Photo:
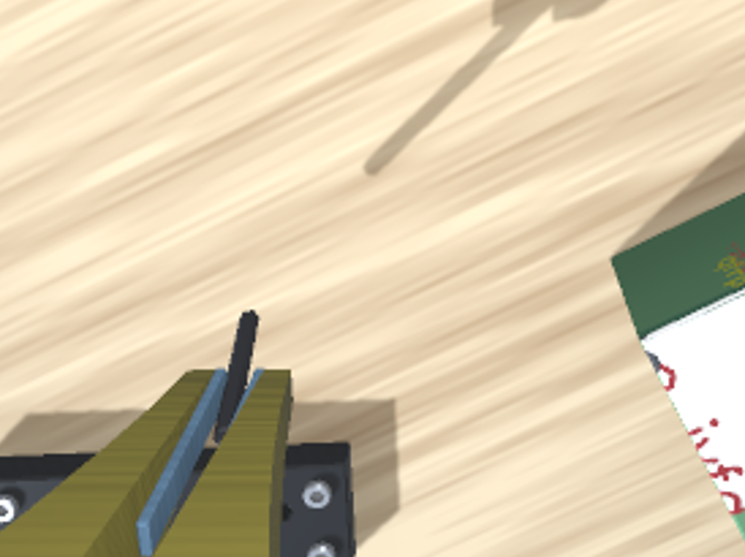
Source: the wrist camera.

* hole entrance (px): (282, 513)
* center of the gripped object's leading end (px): (249, 317)
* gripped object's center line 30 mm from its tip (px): (228, 420)
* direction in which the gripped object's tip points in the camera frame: [-0.14, -0.25, 0.96]
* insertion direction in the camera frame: [-0.06, -0.26, 0.96]
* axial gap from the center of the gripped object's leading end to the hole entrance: 8.0 mm
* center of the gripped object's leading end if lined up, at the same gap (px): (275, 543)
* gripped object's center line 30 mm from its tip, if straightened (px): (209, 422)
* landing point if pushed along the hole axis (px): (258, 295)

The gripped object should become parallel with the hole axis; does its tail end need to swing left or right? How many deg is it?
left, 5 degrees

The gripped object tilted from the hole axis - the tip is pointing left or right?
left

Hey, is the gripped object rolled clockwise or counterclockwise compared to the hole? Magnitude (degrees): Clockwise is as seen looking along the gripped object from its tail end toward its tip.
Unclear from this view: probably between 7 degrees clockwise and 35 degrees counterclockwise. A closer look or another angle would help.

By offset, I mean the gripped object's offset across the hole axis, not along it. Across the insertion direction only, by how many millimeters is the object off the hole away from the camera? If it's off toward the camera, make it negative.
-42.0 mm

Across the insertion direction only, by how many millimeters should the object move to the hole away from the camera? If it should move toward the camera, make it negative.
+42.0 mm
